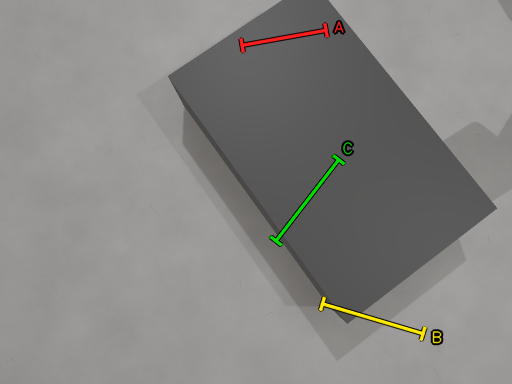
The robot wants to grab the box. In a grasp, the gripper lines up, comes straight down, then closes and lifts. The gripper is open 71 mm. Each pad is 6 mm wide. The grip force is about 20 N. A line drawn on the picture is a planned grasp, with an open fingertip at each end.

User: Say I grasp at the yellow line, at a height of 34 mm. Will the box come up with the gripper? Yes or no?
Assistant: No
